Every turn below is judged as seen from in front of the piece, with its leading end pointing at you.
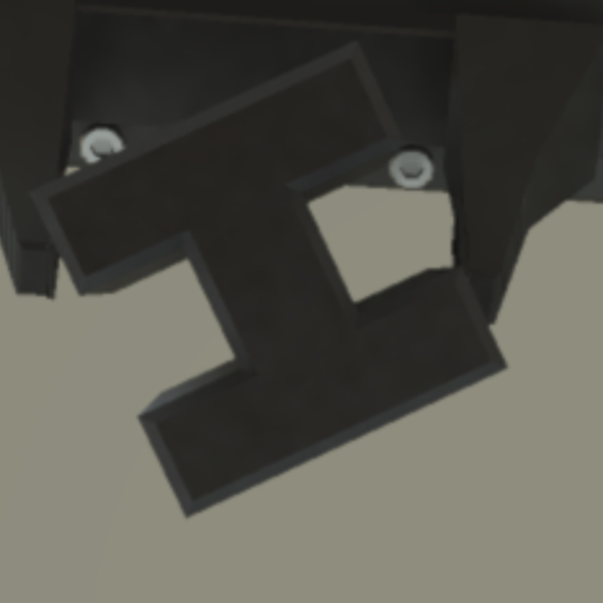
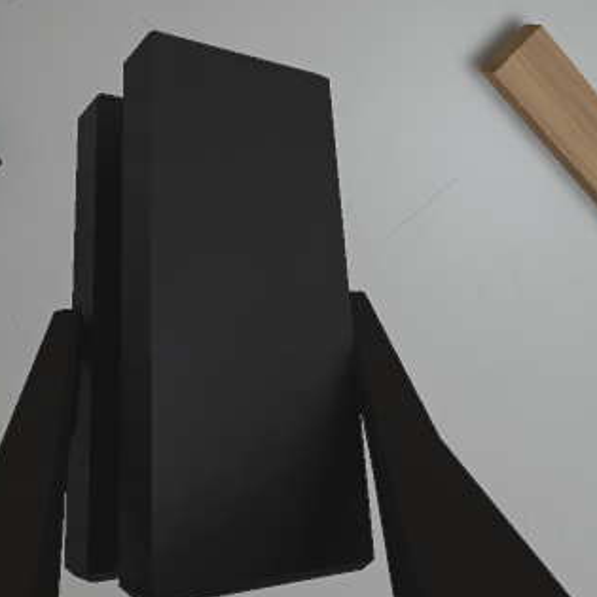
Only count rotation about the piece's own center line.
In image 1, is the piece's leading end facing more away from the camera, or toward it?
toward

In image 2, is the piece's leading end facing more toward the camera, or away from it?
away

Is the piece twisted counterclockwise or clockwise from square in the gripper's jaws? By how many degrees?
counterclockwise, 28°

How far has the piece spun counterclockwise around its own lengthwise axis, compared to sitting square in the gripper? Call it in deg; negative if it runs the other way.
28
